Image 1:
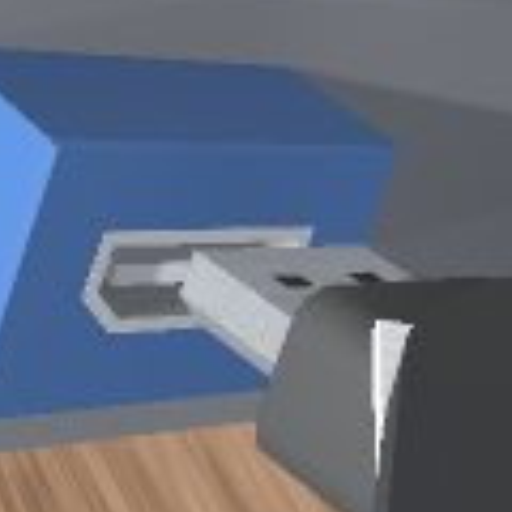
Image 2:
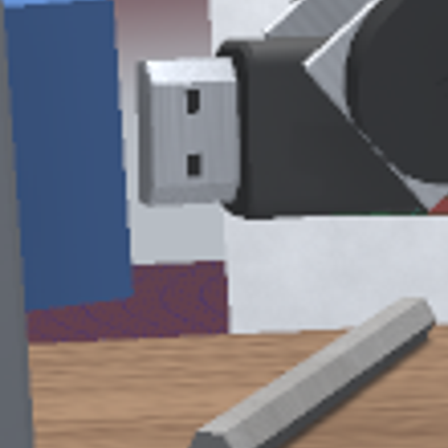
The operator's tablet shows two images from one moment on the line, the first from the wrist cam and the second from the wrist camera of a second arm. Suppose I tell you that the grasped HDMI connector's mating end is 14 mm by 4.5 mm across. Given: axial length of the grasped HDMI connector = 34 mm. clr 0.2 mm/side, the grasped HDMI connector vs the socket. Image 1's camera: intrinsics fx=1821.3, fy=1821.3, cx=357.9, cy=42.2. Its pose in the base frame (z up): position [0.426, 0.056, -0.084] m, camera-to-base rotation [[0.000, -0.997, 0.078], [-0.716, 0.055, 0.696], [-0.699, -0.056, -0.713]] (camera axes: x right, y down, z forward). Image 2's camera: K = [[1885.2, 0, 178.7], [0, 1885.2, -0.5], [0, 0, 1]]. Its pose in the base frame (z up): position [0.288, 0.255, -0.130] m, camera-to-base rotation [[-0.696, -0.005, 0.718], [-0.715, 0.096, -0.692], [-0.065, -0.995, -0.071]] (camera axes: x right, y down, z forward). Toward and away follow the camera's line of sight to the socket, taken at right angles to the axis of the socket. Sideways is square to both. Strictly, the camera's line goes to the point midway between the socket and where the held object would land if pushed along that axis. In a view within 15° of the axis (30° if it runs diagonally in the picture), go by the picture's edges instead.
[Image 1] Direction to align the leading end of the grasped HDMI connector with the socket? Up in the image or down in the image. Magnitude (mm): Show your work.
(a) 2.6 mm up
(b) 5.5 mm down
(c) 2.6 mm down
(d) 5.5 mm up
Tip at (267,280), socket at (197,279)
Gap along the axis ≈ 4.8 mm
Pushed straight in, it lands at (218,239)
Its miss has a component of 44.1 px up in the image
Scale that way ≈ 17.09 px/mm
Offset = 44.1 / 17.09 = 2.6 mm
Final answer: c
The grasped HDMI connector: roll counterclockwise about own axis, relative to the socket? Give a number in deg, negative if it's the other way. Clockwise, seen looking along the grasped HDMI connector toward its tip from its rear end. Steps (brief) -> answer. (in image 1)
Across its tip, its midline runs from (255,316) to (280,245)
Matched to the socket, that would run from (256,315) to (279,245)
So it's rolled about 2° clockwise
Final answer: -2
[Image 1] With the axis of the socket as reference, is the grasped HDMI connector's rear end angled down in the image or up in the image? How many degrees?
Up, 4°
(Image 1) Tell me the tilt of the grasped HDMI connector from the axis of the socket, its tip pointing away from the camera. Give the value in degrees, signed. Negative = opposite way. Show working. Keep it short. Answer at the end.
If it were straight, the grasped HDMI connector would be seen about 52° from end-on
It's seen about 53° from end-on
Its rear end leans 53 - 52 = 1° farther from the camera, so its tip points closer to the camera
Final answer: -1
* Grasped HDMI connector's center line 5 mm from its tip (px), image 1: (326,322)
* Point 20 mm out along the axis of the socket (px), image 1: (417,474)
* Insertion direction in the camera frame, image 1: [-0.63, -0.42, 0.65]
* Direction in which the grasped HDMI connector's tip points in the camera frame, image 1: [-0.69, -0.38, 0.62]
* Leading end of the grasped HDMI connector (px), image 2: (144,133)
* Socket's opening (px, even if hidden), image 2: (101,136)
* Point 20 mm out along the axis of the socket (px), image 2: (301,115)
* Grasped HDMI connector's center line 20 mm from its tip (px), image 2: (335,123)
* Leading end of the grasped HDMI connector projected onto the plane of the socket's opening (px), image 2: (95,139)
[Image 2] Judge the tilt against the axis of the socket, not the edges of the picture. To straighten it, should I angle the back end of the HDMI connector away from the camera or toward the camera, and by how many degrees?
Toward the camera, 3 degrees
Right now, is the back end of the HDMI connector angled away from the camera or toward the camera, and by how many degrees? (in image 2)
Away from the camera, 3 degrees
